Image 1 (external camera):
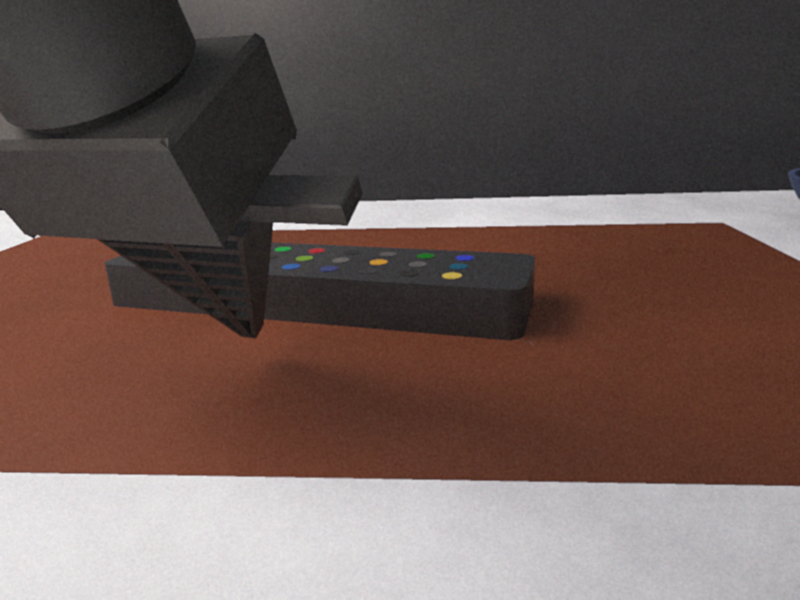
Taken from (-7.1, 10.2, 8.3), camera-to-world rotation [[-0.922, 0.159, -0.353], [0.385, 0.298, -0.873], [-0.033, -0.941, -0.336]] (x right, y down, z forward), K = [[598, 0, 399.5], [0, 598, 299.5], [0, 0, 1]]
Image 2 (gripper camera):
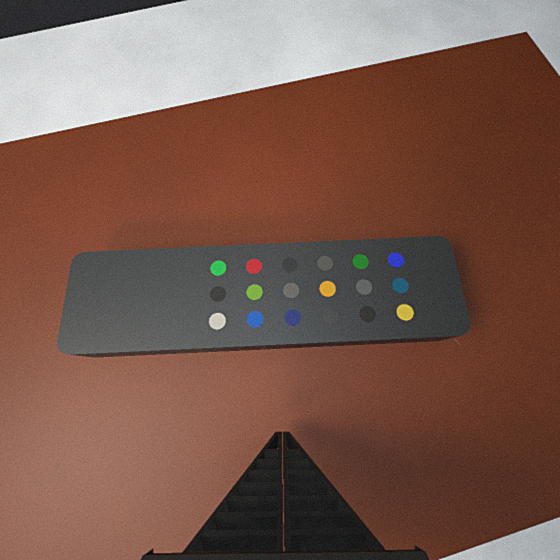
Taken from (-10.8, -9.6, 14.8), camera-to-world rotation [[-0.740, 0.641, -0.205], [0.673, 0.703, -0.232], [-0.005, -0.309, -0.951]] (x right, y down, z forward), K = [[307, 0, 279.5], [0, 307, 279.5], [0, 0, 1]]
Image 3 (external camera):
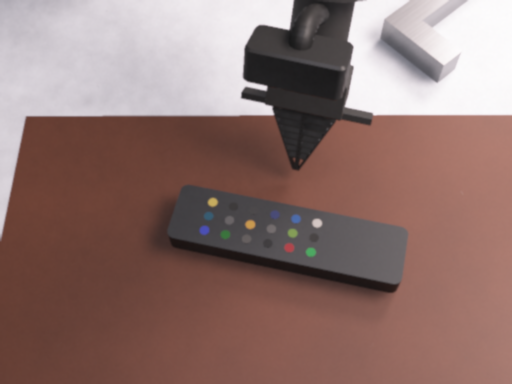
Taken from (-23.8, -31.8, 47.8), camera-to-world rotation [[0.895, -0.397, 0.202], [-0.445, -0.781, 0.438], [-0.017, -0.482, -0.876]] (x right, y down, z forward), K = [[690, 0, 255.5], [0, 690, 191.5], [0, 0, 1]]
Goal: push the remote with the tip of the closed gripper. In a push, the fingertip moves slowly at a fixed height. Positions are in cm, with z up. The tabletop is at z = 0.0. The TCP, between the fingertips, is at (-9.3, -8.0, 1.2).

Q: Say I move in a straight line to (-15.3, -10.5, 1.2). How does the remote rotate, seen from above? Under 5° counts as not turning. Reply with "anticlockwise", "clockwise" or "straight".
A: anticlockwise
